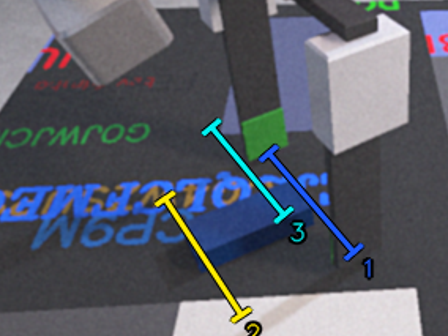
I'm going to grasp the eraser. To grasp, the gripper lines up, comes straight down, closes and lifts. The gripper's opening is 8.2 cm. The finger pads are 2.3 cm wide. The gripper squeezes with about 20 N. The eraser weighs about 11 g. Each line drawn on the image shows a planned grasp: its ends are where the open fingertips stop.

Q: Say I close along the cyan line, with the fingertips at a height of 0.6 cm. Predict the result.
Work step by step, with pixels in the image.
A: Open fingertips: [211, 127] and [283, 214]
Way in: a finger hits the eraser at [304, 198].
Answer: A finger hits the eraser on the way in.
